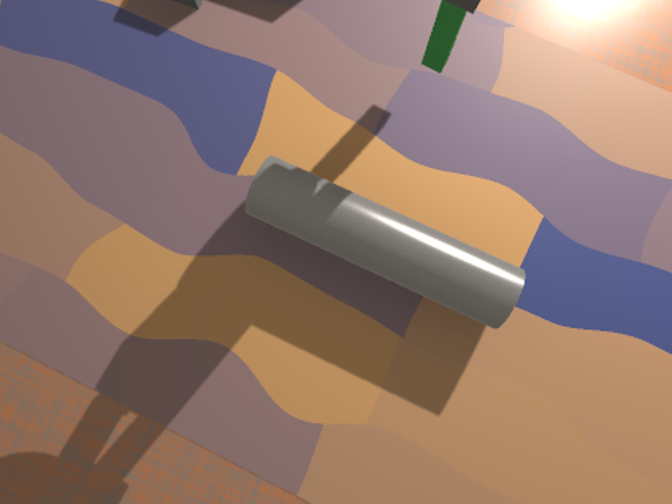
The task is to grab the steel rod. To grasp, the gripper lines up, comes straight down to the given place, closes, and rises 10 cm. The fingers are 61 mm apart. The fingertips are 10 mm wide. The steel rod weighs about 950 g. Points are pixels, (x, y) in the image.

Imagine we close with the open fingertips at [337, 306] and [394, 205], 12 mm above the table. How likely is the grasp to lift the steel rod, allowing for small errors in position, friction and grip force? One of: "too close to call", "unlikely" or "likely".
likely
